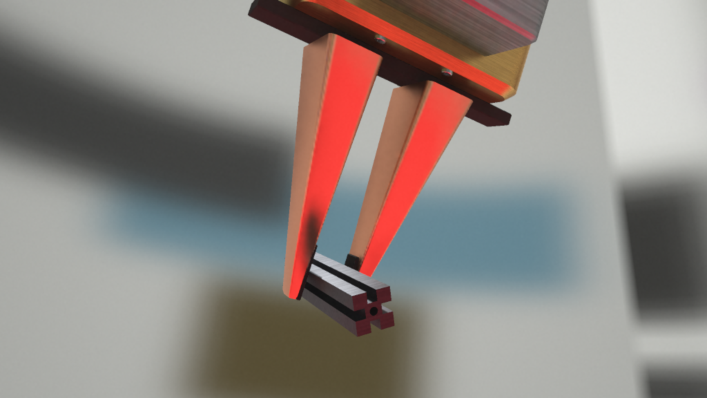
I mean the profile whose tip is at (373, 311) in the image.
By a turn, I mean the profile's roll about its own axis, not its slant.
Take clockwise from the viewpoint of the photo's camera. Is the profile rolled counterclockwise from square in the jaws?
Yes
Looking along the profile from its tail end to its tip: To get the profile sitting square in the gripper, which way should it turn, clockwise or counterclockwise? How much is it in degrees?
Counterclockwise, 27°
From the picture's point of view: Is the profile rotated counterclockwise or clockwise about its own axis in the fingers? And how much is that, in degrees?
Counterclockwise, 27°
